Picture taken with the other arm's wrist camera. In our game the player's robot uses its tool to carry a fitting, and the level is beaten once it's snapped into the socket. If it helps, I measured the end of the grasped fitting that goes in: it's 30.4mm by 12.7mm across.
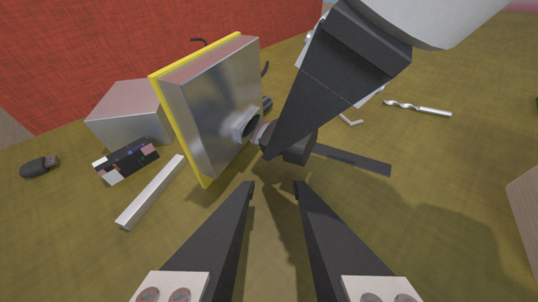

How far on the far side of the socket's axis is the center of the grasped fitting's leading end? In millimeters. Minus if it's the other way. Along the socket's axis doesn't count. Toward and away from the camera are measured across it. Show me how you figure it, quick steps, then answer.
Leading end at [257, 131], socket at [251, 125]
Gap along the axis ≈ 5.2 mm
Pushed straight in, it lands at [252, 130]
Its miss has a component of 2.0 px farther from the camera
Scale that way ≈ 0.5 px/mm
Offset = 2.0 / 0.5 = 4.0 mm
Final answer: 4.0

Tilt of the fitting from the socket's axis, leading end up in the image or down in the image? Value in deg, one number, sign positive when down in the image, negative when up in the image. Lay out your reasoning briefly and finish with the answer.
Leading end at [257, 131]
30 mm back along its center line: [288, 139]
If it were straight, that would be at [289, 141]
The difference has a component of 2.1 px up in the image
At about 1.22 px/mm, that's 2.1 / 1.22 = 1.7 mm
Its rear end leans asin(1.7 / 30) = 3° that way, so its leading end points down in the image
Final answer: 3

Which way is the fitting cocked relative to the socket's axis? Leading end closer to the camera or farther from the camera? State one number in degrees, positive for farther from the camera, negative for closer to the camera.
4
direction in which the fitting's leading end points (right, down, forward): [-0.88, -0.24, 0.42]
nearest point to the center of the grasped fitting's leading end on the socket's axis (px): [256, 126]
